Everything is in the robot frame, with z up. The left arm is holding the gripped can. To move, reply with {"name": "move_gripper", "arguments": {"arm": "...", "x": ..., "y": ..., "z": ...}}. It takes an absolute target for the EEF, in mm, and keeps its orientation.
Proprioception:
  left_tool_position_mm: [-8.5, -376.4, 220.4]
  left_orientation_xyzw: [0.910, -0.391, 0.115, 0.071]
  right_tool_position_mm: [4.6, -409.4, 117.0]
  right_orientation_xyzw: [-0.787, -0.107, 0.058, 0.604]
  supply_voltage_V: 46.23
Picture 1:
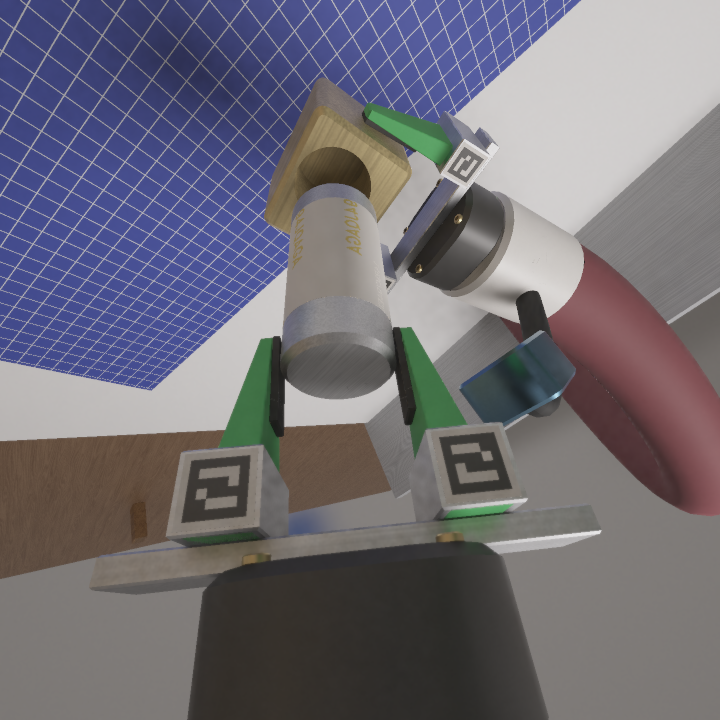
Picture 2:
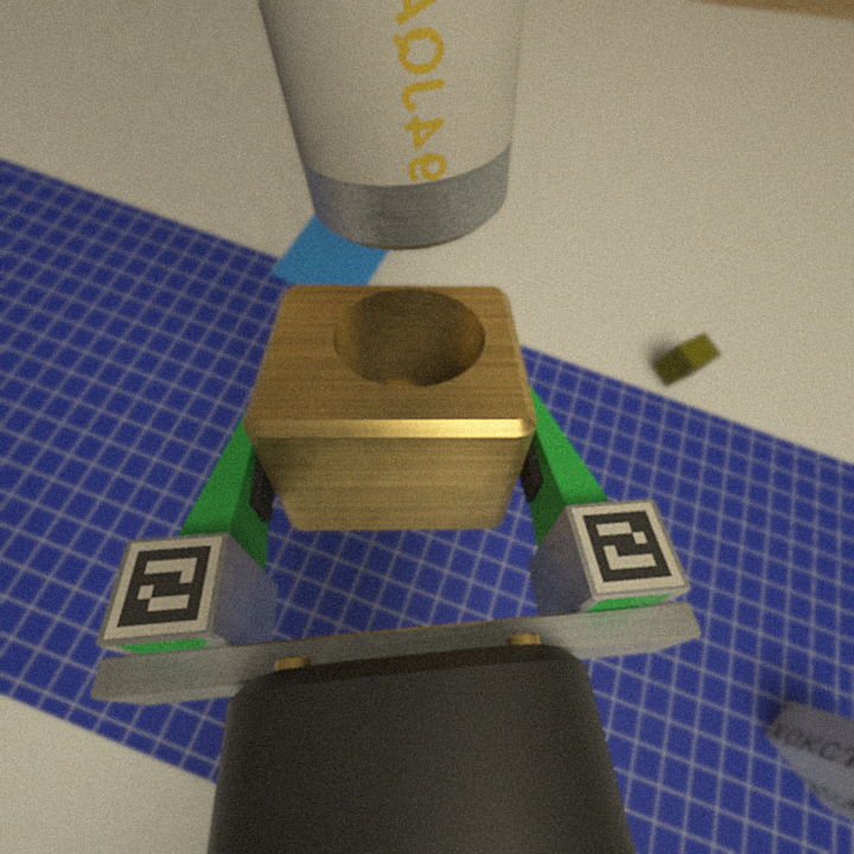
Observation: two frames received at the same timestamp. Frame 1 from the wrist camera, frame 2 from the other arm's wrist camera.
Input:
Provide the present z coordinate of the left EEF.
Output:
220.4
